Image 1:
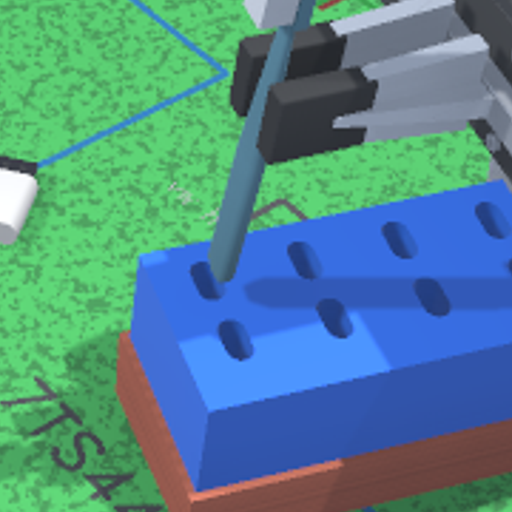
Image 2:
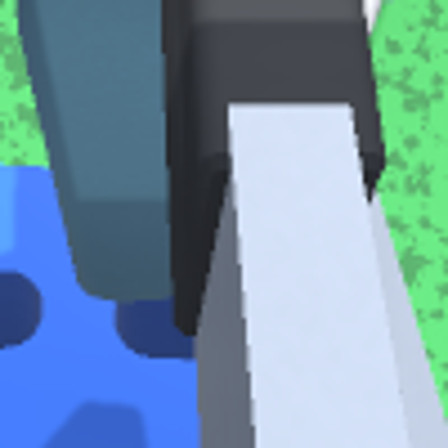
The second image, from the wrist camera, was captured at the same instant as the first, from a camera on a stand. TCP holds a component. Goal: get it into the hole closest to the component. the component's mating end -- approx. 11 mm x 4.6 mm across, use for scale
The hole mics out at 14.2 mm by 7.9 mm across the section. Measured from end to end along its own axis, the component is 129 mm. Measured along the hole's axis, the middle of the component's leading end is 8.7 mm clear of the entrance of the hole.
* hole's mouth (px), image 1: (207, 280)
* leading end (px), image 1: (218, 274)
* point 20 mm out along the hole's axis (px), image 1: (214, 233)
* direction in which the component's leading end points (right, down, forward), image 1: [-0.09, 0.70, 0.71]
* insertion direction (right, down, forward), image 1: [-0.02, 0.75, 0.66]
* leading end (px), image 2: (136, 286)
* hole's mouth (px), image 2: (184, 319)
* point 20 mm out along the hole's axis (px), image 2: (197, 238)
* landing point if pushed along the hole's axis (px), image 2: (133, 319)
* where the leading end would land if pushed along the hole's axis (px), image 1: (215, 294)
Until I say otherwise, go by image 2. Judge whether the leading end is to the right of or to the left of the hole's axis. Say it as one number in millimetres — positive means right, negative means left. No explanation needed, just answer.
-5.1
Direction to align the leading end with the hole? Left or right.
right
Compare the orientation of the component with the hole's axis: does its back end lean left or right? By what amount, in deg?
4.3 degrees left
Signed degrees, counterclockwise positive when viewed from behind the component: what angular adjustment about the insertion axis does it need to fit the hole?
-3.8
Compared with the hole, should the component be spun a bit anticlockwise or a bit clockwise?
clockwise
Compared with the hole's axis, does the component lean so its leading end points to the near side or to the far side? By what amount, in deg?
3.0 degrees to the far side
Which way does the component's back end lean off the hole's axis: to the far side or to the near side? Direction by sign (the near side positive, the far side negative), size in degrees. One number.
3.0
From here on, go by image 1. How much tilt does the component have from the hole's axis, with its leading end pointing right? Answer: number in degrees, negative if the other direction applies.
-4.3
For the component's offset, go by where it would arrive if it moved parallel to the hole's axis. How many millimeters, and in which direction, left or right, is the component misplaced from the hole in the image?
2.6 mm, right
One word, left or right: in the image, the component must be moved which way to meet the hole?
left
